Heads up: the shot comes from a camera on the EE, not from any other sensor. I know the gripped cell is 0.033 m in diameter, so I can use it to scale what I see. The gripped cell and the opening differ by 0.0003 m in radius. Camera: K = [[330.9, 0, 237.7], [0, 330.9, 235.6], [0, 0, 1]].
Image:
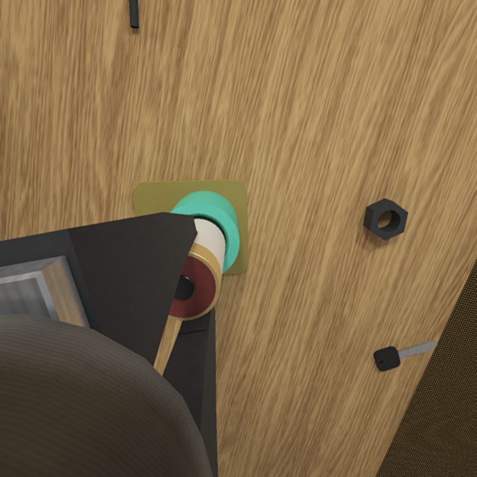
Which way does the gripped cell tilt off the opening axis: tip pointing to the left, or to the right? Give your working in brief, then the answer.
Tip at (198, 245)
50 mm back along its center line: (185, 277)
If it were straight, that would be at (189, 277)
The difference has a component of 3.4 px to the left
At about 2.17 px/mm, that's 3.4 / 2.17 = 1.6 mm
Its rear end leans asin(1.6 / 50) = 2° that way, so its tip points to the right
=> Right

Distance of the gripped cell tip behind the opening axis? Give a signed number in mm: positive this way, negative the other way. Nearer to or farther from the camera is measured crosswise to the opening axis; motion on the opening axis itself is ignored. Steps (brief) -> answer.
Tip at (198, 245), opening at (198, 242)
Gap along the axis ≈ 0.6 mm
Pushed straight in, it lands at (198, 244)
Its miss has a component of 2.2 px away from the viewer
Scale that way ≈ 1.56 px/mm
Offset = 2.2 / 1.56 = 1.4 mm
=> 1.4

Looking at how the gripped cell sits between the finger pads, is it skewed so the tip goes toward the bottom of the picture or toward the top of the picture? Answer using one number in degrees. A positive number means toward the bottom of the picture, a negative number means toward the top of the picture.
0
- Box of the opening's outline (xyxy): [171, 215, 226, 268]
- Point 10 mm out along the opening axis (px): (197, 247)
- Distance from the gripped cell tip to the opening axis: 1.4 mm
